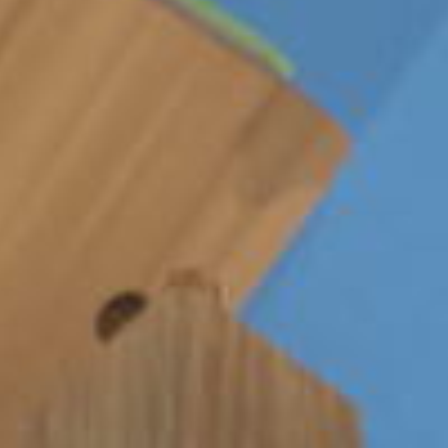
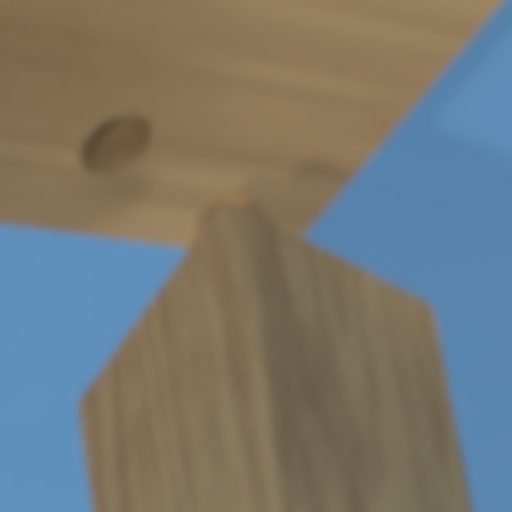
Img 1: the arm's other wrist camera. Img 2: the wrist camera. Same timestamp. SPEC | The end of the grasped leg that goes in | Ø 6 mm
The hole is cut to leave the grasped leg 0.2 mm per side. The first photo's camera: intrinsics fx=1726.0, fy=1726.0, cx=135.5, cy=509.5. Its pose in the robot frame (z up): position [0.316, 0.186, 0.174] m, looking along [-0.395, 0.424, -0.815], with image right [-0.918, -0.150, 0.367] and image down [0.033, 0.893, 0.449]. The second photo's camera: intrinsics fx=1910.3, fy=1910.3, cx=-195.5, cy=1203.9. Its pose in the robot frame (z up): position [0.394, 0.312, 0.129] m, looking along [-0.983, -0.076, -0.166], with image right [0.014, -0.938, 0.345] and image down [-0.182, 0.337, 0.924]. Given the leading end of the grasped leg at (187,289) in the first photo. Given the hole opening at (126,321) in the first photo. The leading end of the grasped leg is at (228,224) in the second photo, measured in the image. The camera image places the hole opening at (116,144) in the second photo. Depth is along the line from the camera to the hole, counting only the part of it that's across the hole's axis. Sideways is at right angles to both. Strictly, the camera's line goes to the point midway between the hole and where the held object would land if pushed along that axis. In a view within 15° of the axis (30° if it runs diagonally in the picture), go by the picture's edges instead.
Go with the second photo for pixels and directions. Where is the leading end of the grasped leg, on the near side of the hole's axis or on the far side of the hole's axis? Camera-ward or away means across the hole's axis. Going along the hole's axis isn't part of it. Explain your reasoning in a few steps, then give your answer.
The second photo: tip at (228,224), hole at (116,144)
The first photo: tip at (187,289), hole at (126,321)
Let g be the gap along the axis, d the offset away from the second photo's camera, and s the offset to the right in the second photo
s ≈ 6.5 mm
In the second photo it looks 9.8 mm out along the axis: 0.79 g + 0.61 d - 0.01 s = 9.8
In the first photo it looks 6.4 mm across the axis (right is positive): 0.96 d + 0.29 s = 6.4
Solving: g = 8.9 mm, d = 4.7 mm
Answer: far side

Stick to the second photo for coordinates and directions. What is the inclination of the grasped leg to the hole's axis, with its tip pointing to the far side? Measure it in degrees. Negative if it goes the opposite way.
20

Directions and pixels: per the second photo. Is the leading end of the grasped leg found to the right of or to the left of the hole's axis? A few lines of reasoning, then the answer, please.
Tip at (228,224), hole at (116,144)
Gap along the axis ≈ 8.9 mm
Pushed straight in, it lands at (198,140)
Its miss has a component of 79.5 px right
Scale that way ≈ 12.27 px/mm
Offset = 79.5 / 12.27 = 6.5 mm
Answer: right

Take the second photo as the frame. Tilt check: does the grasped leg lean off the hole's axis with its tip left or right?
right
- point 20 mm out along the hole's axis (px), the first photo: (193,421)
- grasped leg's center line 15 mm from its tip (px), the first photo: (189,395)
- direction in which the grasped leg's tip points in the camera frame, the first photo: [0.01, -0.71, 0.71]
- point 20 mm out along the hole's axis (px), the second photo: (183,339)
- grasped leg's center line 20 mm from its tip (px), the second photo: (254,377)
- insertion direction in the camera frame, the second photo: [-0.25, -0.94, 0.22]
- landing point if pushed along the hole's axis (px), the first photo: (157,249)
